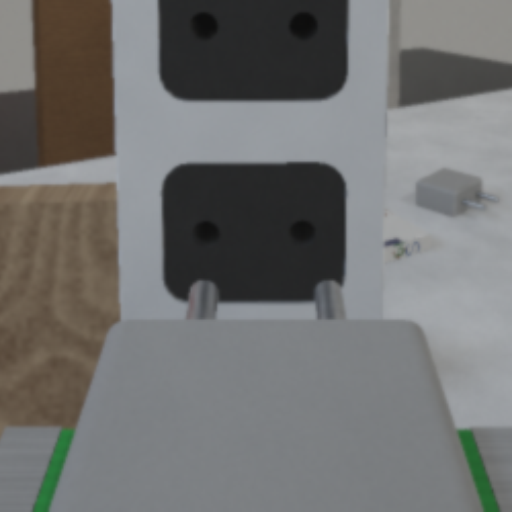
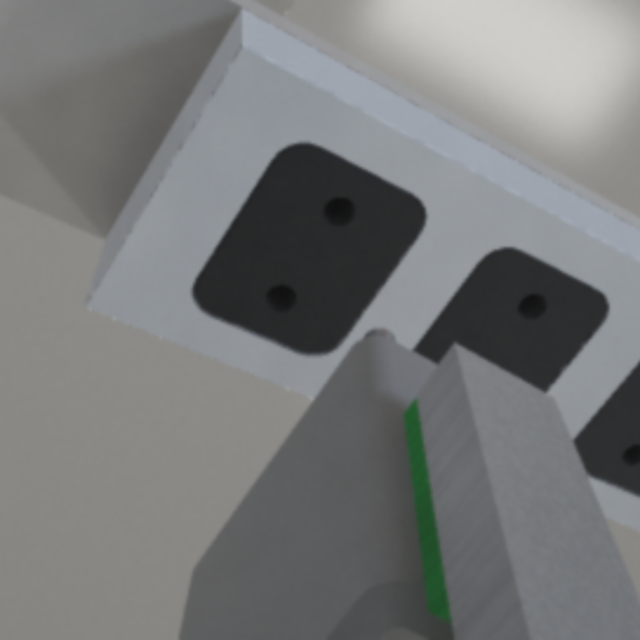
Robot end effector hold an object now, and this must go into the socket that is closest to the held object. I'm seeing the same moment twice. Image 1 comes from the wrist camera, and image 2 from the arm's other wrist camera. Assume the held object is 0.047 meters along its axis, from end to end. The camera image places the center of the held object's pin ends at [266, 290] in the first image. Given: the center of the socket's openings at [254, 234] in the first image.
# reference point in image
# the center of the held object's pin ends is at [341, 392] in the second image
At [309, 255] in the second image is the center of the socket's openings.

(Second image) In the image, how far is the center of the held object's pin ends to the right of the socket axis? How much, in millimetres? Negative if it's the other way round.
+1.4
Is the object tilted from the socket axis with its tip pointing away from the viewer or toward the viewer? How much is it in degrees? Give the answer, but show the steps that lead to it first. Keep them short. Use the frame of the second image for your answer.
Tip at [341, 392]
30 mm back along its center line: [342, 604]
If it were straight, that would be at [379, 622]
The difference has a component of 22.0 px toward the viewer
At about 7.12 px/mm, that's 22.0 / 7.12 = 3.1 mm
Its back end leans asin(3.1 / 30) = 6° that way, so its tip points away from the viewer
=> 6° away
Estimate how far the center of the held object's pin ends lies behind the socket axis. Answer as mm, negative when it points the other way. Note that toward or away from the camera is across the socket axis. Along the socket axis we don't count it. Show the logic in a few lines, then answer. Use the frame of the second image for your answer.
The second image: tip at [341, 392], socket at [309, 255]
The first image: tip at [266, 290], socket at [254, 234]
Let g be the gap along the axis, d the offset away from the second image's camera, and s the offset to the right in the second image
s ≈ 1.4 mm
In the second image it looks 18.3 mm out along the axis: 0.56 g + 0.83 d - 0.01 s = 18.3
In the first image it looks 8.2 mm out along the axis: 0.42 g - 0.58 d - 0.7 s = 8.2
Solving: g = 27.1 mm, d = 3.8 mm
=> +3.8
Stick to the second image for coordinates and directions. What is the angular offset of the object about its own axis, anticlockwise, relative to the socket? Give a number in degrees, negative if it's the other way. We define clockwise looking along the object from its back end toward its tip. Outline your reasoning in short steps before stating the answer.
Across its tip, its midline runs from [327, 385] to [354, 399]
Matched to the socket, that would run from [327, 385] to [354, 399]
So it's rolled about 0°
=> 0
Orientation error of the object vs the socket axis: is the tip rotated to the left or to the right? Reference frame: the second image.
right
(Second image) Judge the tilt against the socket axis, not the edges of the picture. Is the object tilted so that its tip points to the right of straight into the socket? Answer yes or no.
yes
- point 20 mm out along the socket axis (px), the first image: [253, 287]
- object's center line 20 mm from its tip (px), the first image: [266, 397]
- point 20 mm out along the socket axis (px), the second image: [321, 335]
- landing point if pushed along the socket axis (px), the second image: [321, 273]
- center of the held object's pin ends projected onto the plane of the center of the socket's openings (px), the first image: [264, 217]
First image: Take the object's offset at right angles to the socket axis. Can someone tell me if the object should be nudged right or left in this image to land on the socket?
It should be nudged left.
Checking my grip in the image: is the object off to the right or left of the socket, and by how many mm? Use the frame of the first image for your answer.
Right, 2.0 mm
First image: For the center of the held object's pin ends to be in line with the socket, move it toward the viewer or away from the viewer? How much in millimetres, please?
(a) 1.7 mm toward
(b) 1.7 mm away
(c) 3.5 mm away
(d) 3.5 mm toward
c
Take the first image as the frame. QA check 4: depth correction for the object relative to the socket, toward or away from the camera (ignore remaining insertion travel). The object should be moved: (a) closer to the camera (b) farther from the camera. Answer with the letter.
b
